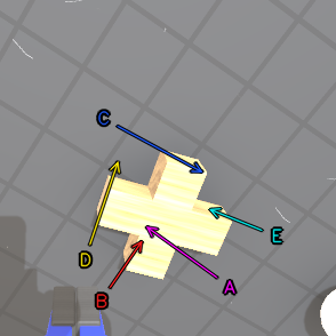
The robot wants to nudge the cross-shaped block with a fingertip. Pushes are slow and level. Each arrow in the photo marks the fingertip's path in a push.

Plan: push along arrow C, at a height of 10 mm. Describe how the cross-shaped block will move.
It slides, and turns clockwise by about 40° (seen from above).

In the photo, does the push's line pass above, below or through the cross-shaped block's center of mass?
Above it

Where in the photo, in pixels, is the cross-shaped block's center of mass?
[162, 215]

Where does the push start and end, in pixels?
From [117, 126] to [201, 171]
